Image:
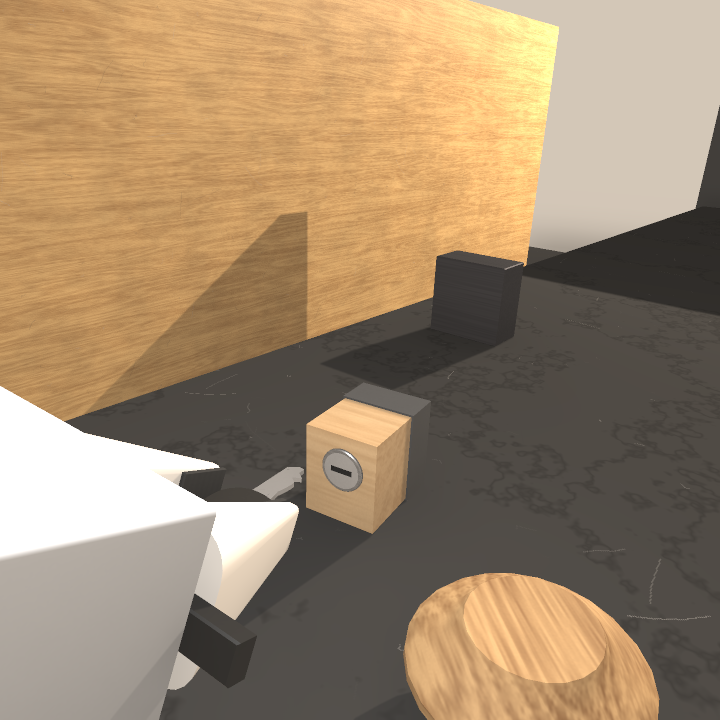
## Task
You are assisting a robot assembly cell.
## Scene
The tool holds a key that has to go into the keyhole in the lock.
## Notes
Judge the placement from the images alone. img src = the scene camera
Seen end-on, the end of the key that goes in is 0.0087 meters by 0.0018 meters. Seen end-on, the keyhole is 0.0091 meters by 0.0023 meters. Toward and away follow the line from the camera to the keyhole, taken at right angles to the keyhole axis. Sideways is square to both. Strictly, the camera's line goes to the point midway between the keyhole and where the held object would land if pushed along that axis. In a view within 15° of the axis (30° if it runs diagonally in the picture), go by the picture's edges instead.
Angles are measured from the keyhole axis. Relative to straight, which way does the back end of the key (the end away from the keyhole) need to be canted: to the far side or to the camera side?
Camera side

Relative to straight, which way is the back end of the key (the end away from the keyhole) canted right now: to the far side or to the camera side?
Far side

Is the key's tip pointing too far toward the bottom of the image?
Yes

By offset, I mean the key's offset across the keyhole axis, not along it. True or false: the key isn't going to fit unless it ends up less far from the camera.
True

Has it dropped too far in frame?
No
